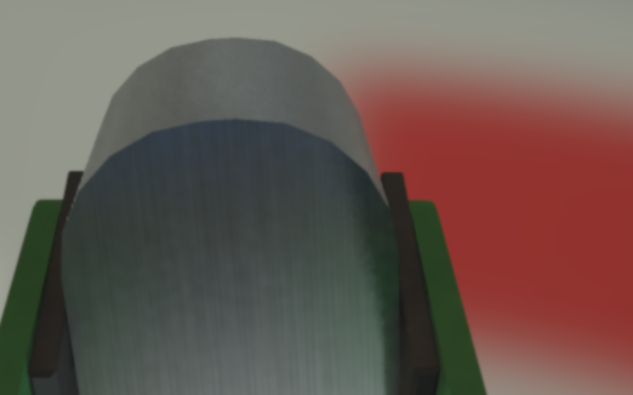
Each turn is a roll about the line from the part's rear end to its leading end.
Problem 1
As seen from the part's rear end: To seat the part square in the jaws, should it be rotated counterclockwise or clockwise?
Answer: clockwise
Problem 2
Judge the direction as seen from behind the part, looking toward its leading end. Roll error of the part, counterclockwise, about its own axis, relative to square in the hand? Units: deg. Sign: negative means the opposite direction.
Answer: 4
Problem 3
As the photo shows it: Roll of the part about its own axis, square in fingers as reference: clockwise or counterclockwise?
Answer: counterclockwise
